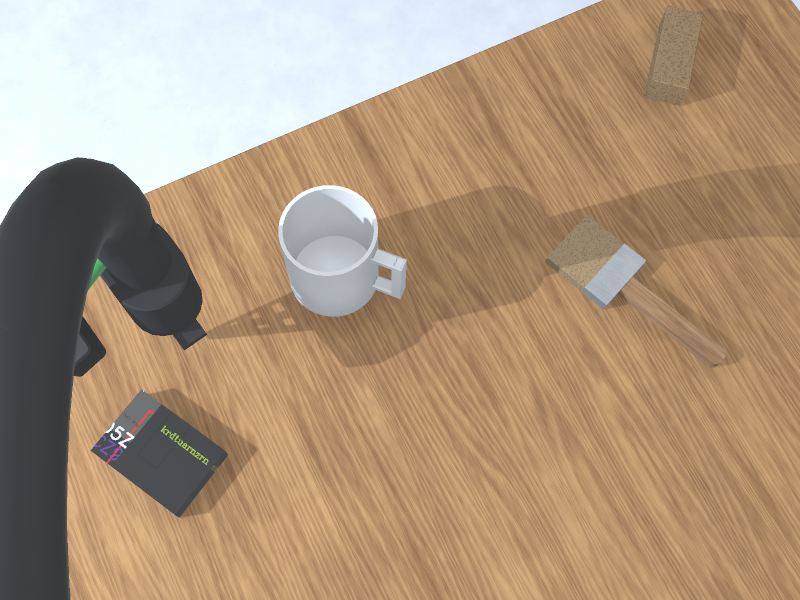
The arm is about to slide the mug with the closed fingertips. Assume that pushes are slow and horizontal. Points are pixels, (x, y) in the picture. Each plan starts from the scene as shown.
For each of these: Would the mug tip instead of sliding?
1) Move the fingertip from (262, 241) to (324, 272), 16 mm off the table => No
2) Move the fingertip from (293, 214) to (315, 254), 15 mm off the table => No
